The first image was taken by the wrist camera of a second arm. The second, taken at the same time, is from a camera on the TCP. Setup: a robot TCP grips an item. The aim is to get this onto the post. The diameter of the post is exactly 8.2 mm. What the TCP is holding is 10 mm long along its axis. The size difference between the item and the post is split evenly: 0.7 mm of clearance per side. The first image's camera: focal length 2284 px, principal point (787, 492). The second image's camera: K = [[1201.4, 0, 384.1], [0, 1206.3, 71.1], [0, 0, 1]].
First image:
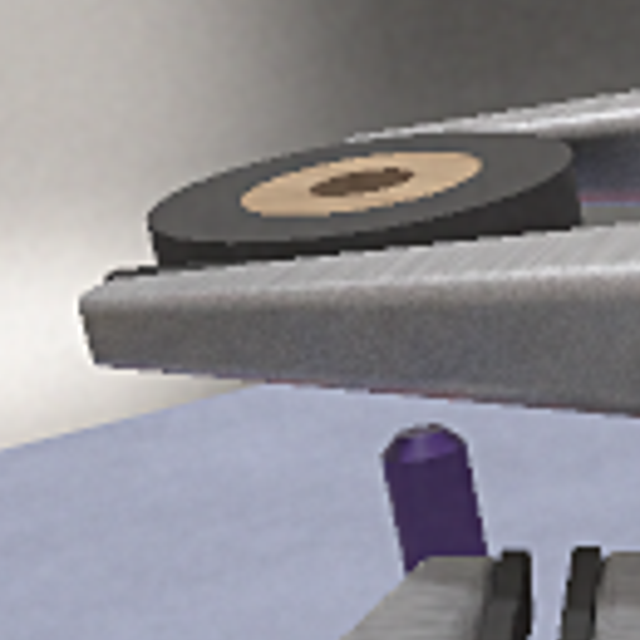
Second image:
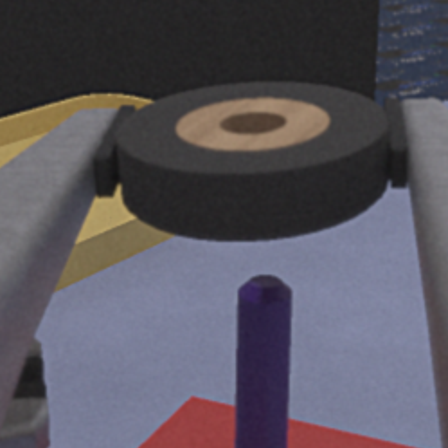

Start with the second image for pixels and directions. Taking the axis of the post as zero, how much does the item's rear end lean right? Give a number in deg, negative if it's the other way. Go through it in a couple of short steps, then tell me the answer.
Lower end at (256, 187)
10 mm back along its center line: (253, 122)
If it were straight, that would be at (258, 120)
The difference has a component of 5.0 px left
At about 7.04 px/mm, that's 5.0 / 7.04 = 0.7 mm
Its rear end leans asin(0.7 / 10) = 4° that way, so its lower end points right
Answer: -4

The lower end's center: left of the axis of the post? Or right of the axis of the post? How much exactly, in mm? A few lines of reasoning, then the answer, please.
Lower end at (256, 187), post at (265, 280)
Gap along the axis ≈ 14.5 mm
Pushed straight on, it lands at (254, 280)
Its miss has a component of 10.8 px left
Scale that way ≈ 6.79 px/mm
Offset = 10.8 / 6.79 = 1.6 mm
Answer: left, 1.6 mm

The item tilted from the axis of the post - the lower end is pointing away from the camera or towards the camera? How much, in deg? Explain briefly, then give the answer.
Lower end at (256, 187)
10 mm back along its center line: (253, 122)
If it were straight, that would be at (258, 120)
The difference has a component of 1.1 px towards the camera
At about 1.98 px/mm, that's 1.1 / 1.98 = 0.6 mm
Its rear end leans asin(0.6 / 10) = 3° that way, so its lower end points away from the camera
Answer: away, 3°
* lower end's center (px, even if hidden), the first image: (381, 286)
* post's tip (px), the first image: (419, 431)
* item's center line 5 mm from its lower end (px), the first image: (371, 234)
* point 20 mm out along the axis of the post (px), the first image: (376, 224)
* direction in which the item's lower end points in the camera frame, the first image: [0.12, 0.93, 0.36]
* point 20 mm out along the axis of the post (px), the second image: (268, 151)
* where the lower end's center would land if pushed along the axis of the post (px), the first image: (412, 436)
